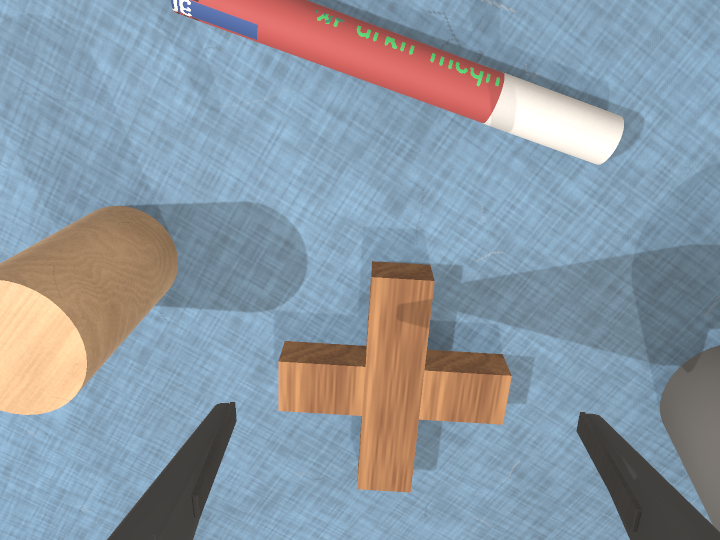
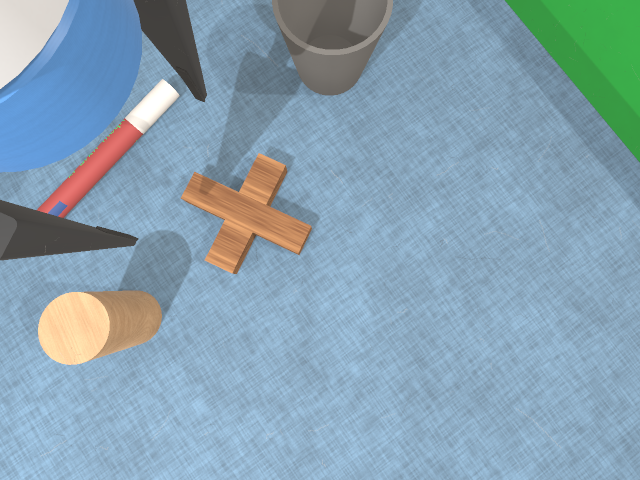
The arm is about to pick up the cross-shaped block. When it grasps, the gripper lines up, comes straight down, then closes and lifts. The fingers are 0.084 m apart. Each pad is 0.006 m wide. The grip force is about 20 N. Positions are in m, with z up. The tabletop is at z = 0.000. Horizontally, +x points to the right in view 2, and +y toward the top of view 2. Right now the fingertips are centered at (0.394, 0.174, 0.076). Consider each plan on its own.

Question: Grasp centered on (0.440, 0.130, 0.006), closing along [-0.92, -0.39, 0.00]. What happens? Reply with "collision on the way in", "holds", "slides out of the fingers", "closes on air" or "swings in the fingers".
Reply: slides out of the fingers

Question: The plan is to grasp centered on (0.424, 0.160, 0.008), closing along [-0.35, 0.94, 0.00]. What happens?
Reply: It's held firmly, and lifts cleanly.

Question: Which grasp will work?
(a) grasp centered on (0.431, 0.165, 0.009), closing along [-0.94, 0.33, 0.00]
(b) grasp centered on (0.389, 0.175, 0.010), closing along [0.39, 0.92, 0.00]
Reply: (b)

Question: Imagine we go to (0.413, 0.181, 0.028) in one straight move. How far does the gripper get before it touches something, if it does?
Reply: All the way

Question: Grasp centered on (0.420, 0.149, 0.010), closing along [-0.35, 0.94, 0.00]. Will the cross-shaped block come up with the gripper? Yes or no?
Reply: Yes

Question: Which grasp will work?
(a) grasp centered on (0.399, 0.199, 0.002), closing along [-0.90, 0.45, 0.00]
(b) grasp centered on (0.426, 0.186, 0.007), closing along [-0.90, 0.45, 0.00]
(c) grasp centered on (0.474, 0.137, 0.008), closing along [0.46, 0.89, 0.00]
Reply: (b)

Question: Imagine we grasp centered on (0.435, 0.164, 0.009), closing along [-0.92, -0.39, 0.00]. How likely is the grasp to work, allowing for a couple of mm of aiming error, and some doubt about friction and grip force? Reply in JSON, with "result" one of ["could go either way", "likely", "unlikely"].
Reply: {"result": "likely"}
